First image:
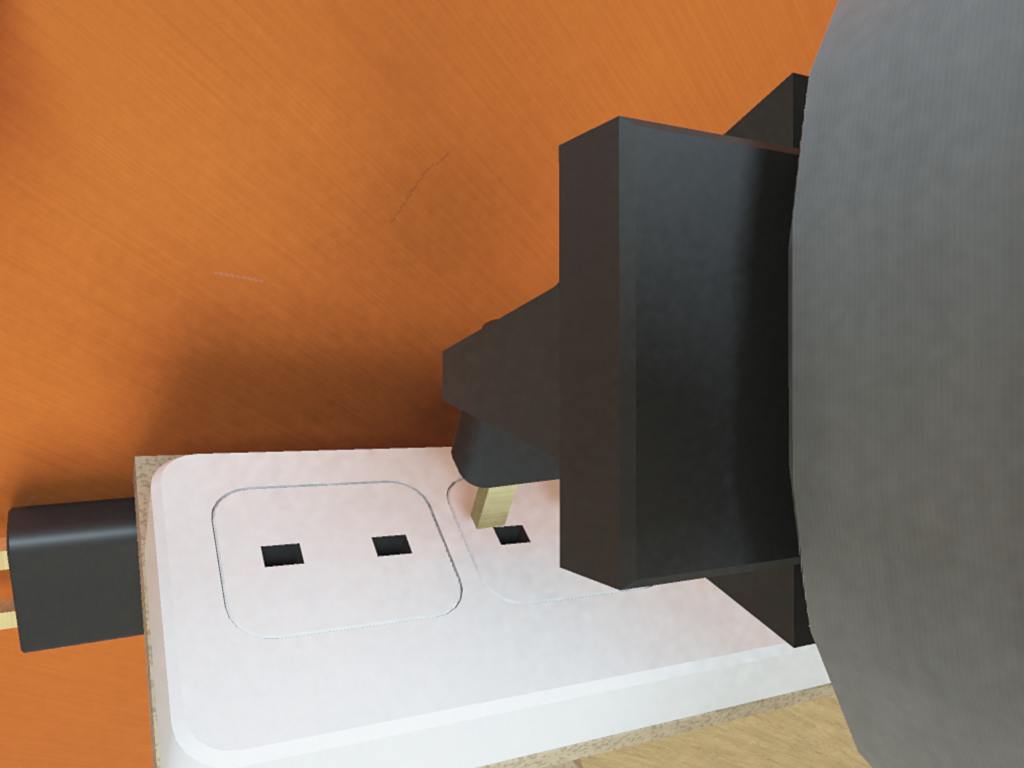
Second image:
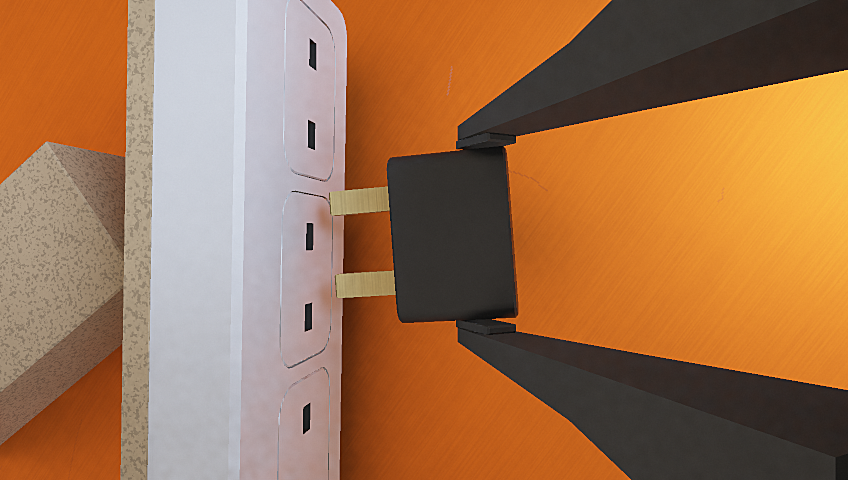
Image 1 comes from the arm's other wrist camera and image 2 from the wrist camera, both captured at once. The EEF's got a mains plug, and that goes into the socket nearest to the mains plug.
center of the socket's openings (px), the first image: x=554, y=531
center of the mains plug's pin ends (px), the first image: x=533, y=515
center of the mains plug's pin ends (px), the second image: x=334, y=245

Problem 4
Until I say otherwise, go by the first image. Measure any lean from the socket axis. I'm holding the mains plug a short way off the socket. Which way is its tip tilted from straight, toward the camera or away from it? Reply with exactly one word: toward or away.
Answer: away

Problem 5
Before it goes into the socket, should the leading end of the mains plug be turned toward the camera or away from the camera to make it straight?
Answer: toward
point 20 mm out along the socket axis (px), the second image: x=379, y=279

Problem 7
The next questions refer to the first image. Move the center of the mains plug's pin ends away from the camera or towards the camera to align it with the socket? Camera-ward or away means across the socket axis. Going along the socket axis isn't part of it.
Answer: away

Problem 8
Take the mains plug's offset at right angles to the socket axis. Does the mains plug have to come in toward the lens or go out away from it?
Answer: out
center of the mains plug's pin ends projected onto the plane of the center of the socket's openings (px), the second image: x=307, y=244
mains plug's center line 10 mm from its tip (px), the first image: x=545, y=482
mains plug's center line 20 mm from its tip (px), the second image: x=406, y=239
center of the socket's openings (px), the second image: x=309, y=276
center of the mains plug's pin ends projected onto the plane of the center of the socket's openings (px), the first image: x=522, y=538
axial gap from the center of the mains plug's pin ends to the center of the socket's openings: 7.6 mm

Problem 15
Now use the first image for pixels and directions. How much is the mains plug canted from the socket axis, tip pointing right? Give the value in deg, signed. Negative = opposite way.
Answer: 4

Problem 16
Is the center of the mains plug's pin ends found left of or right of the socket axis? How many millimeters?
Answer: 5.6 mm left
